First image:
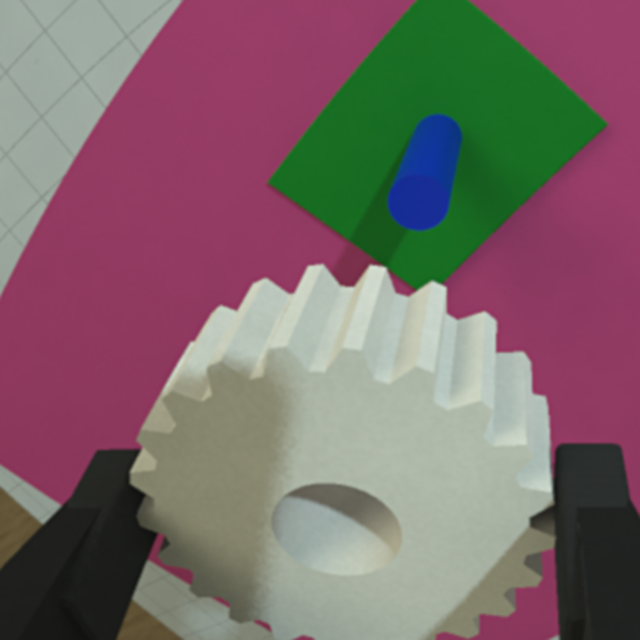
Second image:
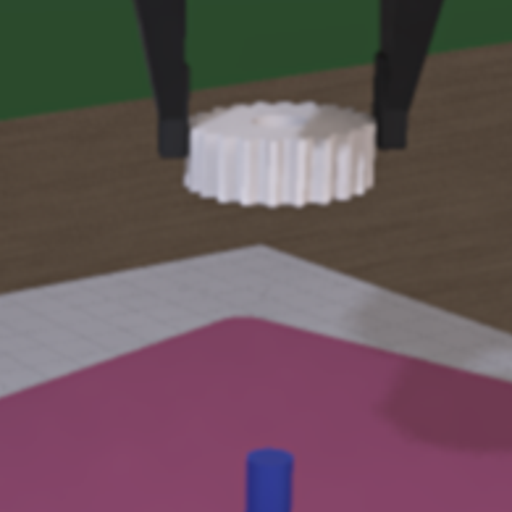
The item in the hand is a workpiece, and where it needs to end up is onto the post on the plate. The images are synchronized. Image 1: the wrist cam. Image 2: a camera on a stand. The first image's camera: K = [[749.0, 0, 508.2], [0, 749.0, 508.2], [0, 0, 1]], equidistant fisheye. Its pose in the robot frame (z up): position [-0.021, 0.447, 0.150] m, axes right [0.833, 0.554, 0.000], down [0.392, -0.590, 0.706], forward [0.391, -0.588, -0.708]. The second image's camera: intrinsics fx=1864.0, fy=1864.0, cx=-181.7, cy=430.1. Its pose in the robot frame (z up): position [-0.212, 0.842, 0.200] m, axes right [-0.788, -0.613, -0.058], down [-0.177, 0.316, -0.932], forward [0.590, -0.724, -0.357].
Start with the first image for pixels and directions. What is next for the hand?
It's lined up and straight, so guide it straight on.
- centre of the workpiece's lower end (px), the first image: (357, 436)
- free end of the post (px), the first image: (418, 202)
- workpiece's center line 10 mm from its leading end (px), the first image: (345, 490)
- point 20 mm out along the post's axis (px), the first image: (407, 241)
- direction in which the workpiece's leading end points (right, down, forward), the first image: [0.00, -0.70, 0.71]
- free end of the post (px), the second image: (269, 456)
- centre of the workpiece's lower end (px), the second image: (278, 182)
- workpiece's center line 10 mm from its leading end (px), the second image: (279, 145)
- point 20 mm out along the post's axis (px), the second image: (272, 389)
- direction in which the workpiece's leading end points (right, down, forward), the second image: [0.06, 0.93, 0.36]
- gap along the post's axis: 79 mm
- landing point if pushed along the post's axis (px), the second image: (269, 456)
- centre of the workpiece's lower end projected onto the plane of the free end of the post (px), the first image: (418, 203)
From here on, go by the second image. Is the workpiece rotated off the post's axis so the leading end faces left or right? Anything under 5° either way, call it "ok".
ok
